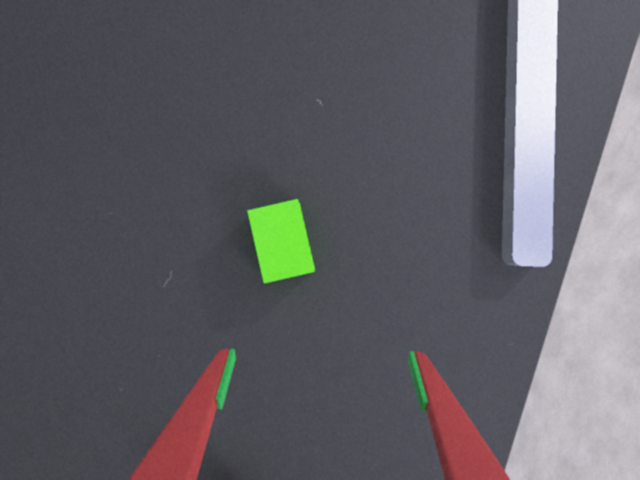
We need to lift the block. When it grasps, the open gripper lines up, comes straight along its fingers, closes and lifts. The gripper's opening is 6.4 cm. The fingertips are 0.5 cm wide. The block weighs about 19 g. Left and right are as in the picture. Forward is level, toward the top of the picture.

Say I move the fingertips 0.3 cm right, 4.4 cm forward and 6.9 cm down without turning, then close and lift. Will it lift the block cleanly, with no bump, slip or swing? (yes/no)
no

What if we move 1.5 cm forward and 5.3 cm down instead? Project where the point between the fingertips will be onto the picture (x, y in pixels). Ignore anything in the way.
(321, 295)

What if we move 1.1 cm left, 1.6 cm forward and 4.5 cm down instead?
(299, 296)

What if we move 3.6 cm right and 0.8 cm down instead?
(414, 348)

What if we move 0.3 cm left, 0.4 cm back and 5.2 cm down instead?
(316, 335)
